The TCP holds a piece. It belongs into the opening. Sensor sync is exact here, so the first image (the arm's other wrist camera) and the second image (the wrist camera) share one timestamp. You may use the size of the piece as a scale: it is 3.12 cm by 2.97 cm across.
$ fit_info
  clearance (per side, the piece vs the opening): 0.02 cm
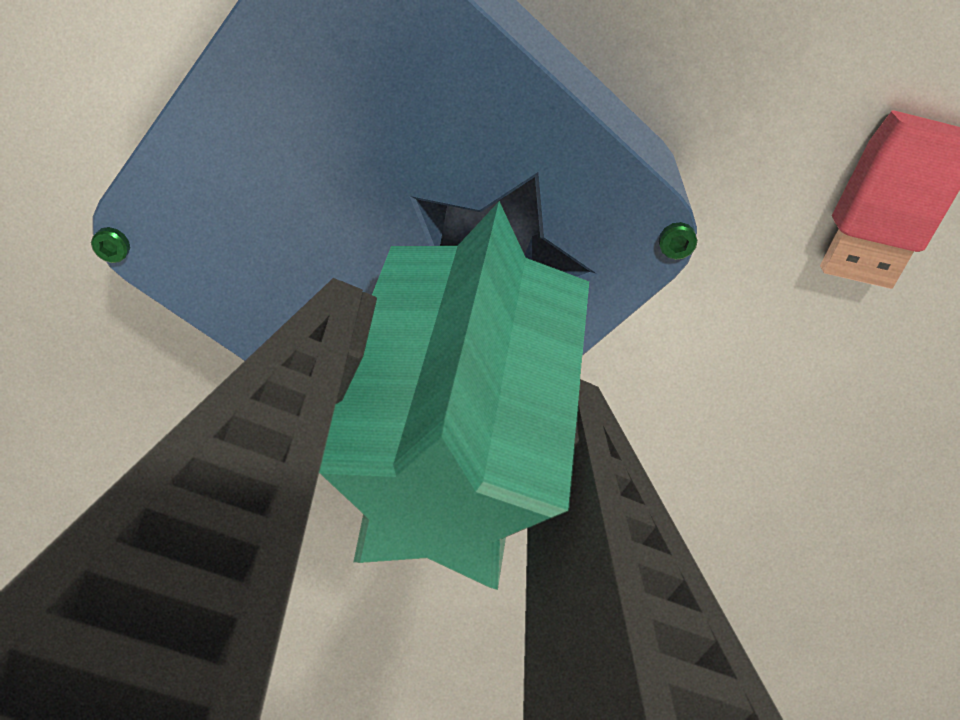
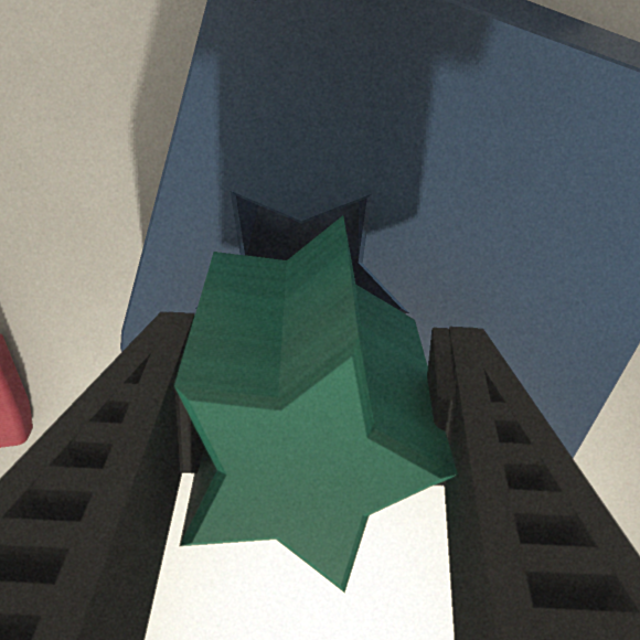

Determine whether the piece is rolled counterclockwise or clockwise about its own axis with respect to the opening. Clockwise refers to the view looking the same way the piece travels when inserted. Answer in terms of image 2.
counterclockwise

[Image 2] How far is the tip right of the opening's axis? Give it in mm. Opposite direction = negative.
1.0

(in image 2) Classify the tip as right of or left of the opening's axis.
right

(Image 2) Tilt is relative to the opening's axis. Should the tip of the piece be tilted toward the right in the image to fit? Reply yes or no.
yes

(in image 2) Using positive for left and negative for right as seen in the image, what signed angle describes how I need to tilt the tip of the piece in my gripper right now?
-2°

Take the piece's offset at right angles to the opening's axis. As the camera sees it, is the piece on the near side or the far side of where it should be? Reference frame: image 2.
the far side

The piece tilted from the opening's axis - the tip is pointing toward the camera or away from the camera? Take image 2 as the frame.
away

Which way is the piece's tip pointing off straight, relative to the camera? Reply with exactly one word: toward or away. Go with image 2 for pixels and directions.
away
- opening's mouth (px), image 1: [492, 262]
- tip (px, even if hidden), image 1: [486, 285]
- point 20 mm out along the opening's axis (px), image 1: [487, 326]
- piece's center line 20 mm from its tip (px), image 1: [467, 368]
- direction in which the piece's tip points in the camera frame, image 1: [0.15, -0.65, 0.75]
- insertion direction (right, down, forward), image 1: [0.05, -0.57, 0.82]
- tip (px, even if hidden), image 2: [304, 314]
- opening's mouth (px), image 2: [301, 279]
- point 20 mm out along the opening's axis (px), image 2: [294, 344]
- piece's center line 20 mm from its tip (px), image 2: [304, 369]
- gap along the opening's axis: 9.7 mm
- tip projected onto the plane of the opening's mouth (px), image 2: [307, 284]
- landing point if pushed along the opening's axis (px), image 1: [489, 256]
